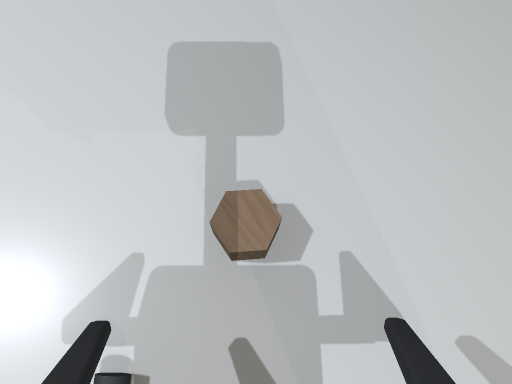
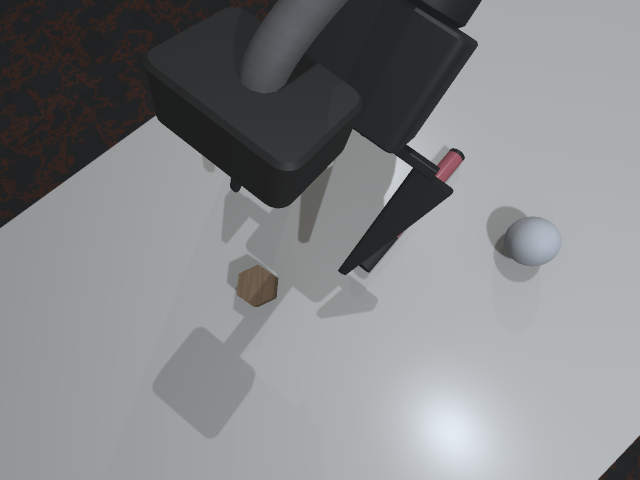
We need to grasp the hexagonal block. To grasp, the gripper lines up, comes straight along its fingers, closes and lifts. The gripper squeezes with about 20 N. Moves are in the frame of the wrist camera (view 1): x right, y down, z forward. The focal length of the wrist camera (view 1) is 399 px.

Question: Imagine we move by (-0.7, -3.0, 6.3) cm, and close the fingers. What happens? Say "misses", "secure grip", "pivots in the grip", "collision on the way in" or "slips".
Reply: secure grip

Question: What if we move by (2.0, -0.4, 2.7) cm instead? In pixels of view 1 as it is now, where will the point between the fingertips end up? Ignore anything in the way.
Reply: (297, 294)
